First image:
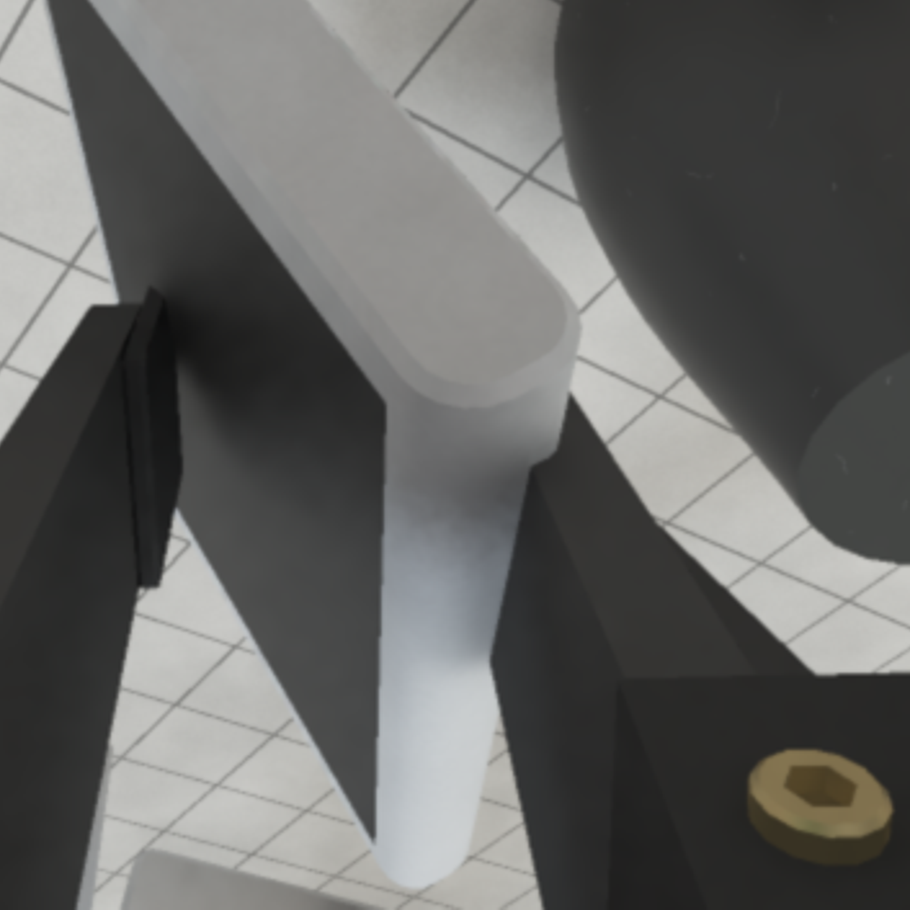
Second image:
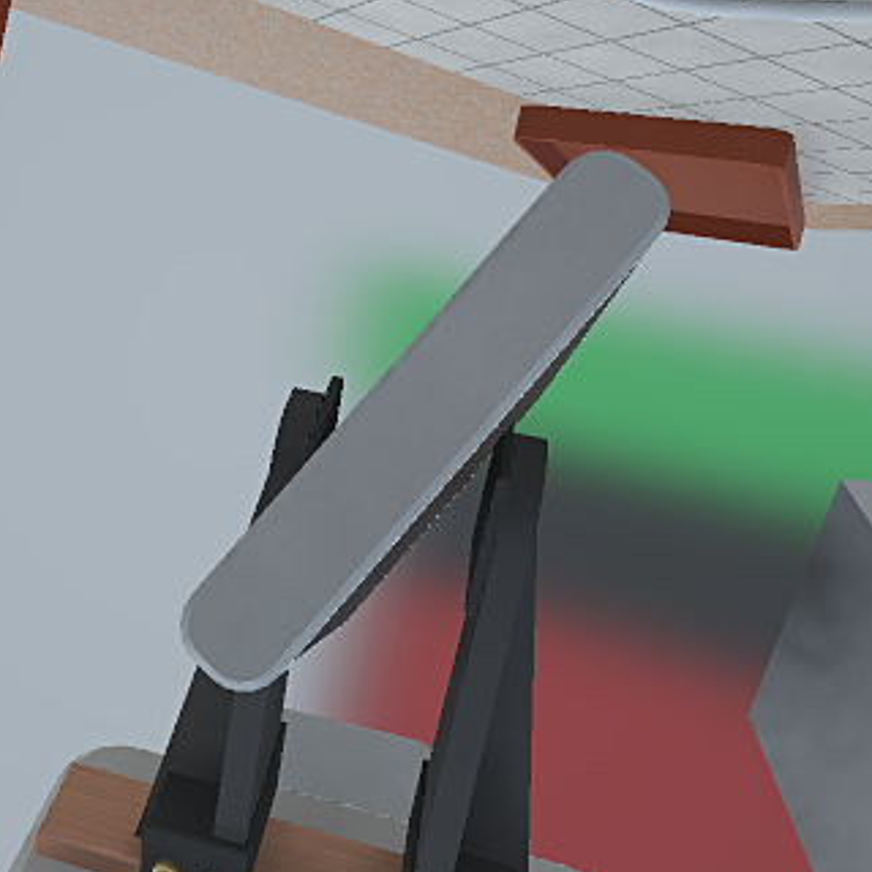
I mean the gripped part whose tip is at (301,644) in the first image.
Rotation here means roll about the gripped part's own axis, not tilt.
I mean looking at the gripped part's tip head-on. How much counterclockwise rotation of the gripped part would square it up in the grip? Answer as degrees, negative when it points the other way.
29
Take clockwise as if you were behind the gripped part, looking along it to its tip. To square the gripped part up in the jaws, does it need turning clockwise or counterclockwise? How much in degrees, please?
Clockwise, 29°
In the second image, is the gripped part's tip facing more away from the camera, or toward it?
Toward
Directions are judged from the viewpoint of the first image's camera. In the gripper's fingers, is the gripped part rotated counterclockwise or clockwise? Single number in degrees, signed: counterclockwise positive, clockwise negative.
29
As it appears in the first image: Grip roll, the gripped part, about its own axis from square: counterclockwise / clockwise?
Counterclockwise
